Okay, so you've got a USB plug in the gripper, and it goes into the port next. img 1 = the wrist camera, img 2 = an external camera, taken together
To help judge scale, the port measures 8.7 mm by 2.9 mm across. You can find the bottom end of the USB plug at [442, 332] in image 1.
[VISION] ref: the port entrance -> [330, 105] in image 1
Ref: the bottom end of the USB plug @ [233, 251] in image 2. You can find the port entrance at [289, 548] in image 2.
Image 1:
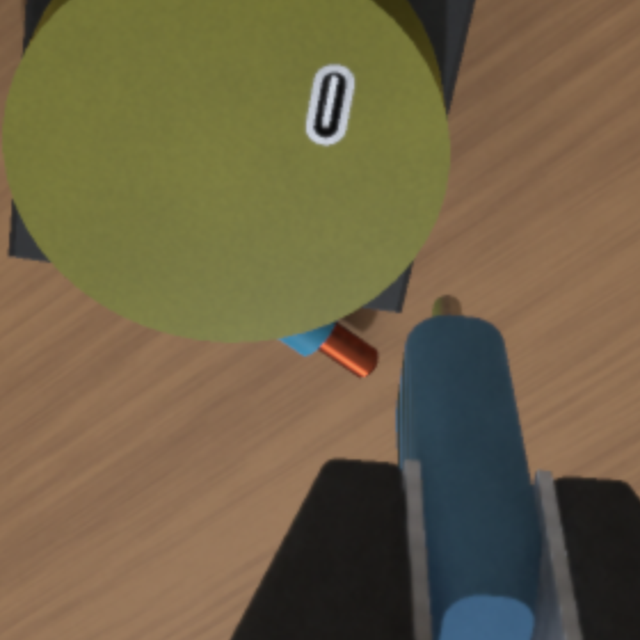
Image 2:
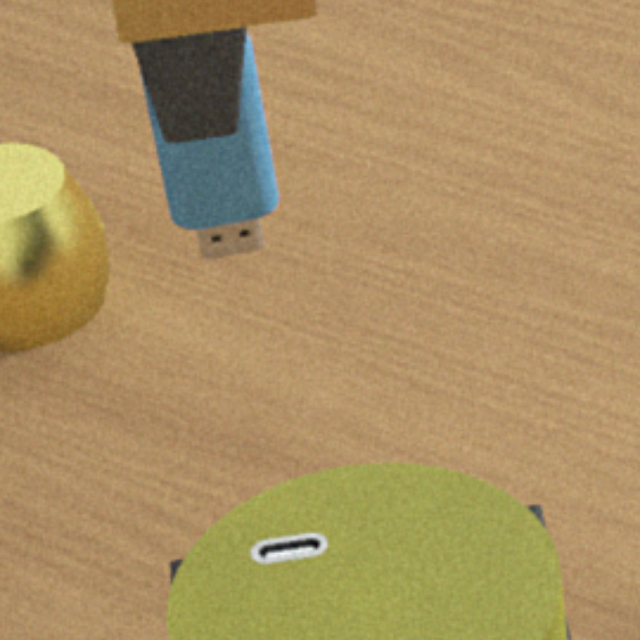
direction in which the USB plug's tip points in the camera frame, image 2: [0.03, 0.77, 0.64]
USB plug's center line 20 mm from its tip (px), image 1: [461, 482]
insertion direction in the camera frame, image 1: [0.02, -0.48, 0.88]
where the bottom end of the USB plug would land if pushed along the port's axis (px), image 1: [416, 111]
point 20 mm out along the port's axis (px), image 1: [329, 190]

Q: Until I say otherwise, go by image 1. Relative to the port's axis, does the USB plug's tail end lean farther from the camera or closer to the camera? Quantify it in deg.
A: 1° closer
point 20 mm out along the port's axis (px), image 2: [270, 438]
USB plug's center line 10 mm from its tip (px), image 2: [221, 188]
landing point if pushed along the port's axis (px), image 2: [277, 501]

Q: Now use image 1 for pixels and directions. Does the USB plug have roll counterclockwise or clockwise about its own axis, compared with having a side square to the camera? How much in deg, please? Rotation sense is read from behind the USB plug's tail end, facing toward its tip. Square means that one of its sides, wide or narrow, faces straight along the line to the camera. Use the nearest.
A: 13° clockwise
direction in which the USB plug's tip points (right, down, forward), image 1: [0.01, -0.47, 0.88]

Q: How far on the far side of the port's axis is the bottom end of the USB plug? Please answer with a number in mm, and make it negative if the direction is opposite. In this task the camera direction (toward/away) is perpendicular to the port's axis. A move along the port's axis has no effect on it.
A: 1.5
